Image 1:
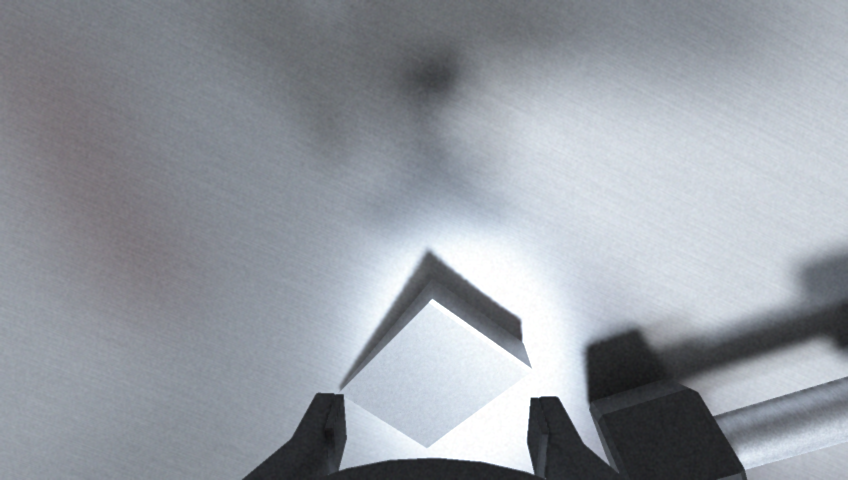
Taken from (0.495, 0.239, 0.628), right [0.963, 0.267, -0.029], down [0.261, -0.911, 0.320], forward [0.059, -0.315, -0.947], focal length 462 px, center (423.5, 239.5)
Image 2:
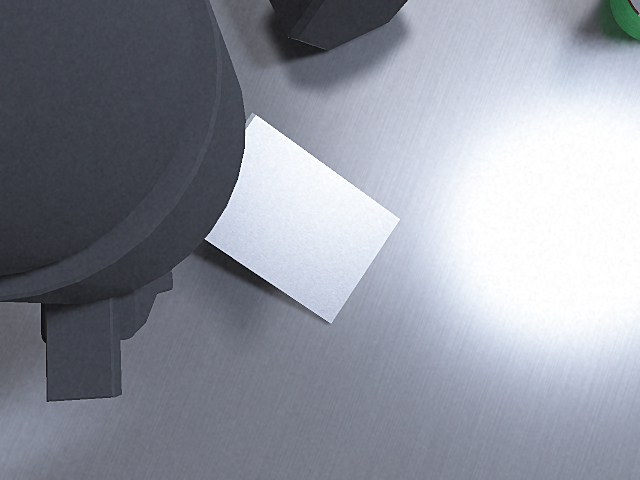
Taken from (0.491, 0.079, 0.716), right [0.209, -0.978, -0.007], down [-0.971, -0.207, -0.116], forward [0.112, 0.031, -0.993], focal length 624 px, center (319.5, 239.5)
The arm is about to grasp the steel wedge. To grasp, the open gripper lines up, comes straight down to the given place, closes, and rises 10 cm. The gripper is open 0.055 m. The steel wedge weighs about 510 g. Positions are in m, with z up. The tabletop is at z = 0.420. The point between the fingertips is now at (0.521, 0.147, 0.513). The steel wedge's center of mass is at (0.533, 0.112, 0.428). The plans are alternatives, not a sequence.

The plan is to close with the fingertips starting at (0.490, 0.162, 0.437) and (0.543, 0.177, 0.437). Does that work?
No.

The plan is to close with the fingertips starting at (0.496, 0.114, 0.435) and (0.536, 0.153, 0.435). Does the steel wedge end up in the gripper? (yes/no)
no

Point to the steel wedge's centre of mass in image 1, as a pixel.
(442, 362)
